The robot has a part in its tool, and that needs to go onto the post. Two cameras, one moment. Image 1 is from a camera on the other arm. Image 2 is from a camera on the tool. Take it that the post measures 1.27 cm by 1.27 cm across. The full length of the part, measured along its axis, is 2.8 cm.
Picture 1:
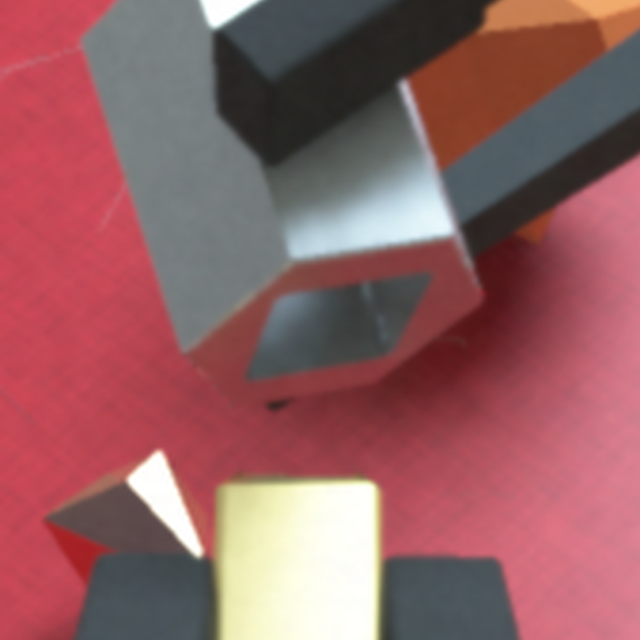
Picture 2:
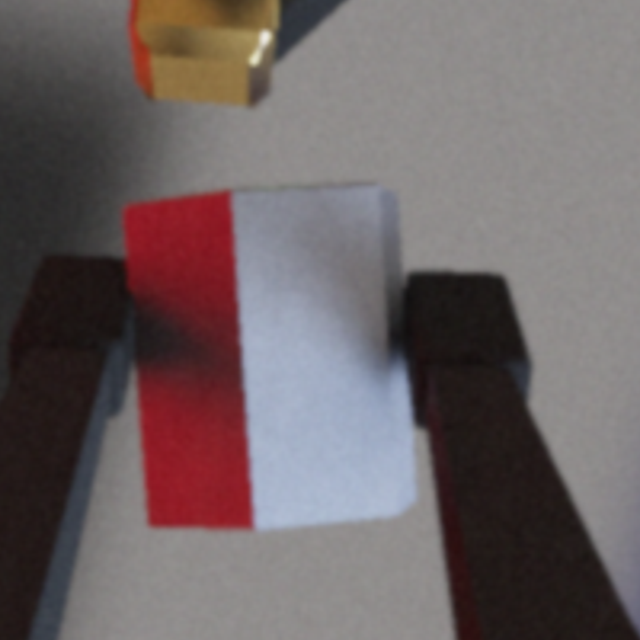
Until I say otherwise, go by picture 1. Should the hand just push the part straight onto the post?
No. Swing the part's tail end 18° right and 9° away from the camera, pivoting on its leading end. Twist it 12° clockwise, as seen from its tail end. Move the part 3.0 mm left and 6.7 mm away from the camera. Then guide it straight on.
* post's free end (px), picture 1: (298, 506)
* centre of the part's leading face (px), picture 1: (336, 328)
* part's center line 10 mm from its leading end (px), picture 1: (298, 215)
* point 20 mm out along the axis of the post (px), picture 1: (300, 294)
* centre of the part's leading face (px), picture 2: (263, 197)
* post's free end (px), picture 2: (199, 81)
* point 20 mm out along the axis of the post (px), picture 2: (179, 290)
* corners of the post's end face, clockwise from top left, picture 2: (139, 49), (257, 59), (256, 110), (145, 101)
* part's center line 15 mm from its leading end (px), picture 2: (275, 368)
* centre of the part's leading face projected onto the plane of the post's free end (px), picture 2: (274, 72)
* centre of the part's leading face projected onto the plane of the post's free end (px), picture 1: (336, 459)

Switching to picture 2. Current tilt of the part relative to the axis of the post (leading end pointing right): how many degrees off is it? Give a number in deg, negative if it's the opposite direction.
-10

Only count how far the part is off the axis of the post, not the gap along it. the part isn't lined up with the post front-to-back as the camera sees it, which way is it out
forward, toward the camera

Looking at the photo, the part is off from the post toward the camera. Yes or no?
Yes
